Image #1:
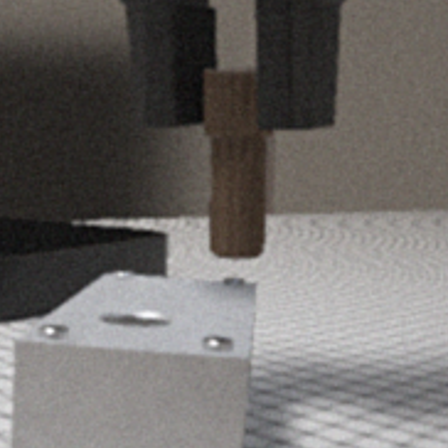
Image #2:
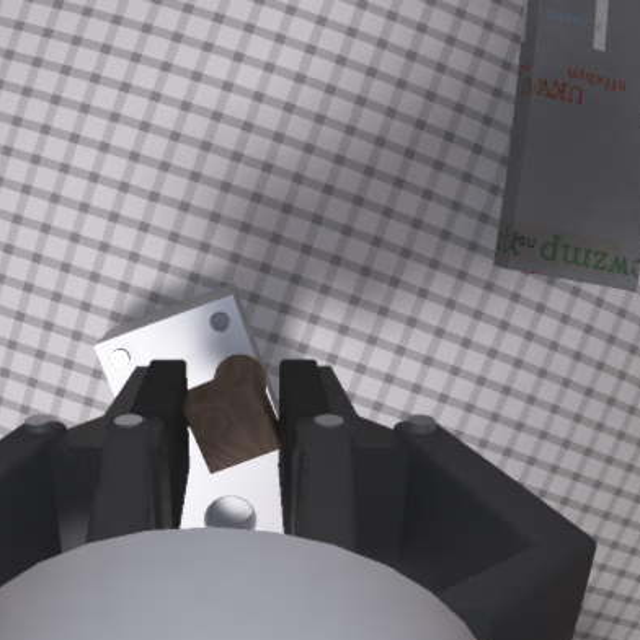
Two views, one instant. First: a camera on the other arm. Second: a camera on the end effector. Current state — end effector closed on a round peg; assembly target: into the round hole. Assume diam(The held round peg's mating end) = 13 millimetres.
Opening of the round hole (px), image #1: (136, 319)
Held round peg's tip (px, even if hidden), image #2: (240, 378)
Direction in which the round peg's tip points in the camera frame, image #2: [0.03, -0.26, 0.97]
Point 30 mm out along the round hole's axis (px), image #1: (143, 161)
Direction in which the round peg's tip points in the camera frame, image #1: [0.00, 1.00, 0.05]
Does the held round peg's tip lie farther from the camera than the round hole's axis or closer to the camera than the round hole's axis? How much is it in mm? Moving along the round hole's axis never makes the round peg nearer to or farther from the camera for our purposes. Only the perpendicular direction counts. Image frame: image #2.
43.0 mm closer
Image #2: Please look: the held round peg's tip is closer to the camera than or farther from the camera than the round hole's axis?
Closer
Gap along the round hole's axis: 8.5 mm
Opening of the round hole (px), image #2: (230, 519)
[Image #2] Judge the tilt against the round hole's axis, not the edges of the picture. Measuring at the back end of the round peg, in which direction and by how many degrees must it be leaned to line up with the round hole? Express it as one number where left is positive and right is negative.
-2°
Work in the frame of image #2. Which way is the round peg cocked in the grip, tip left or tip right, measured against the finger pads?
Right
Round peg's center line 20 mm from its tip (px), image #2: (236, 398)
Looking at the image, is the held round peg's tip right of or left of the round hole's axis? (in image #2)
Right
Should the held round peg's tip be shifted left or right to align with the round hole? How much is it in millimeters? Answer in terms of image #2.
1.2 mm left
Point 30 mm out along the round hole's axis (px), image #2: (228, 571)
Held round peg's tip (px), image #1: (236, 257)
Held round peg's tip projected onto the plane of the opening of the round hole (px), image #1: (234, 293)
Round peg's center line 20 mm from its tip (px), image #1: (238, 170)
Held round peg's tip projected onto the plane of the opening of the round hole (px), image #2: (240, 370)
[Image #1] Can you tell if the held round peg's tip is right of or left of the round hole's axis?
Right
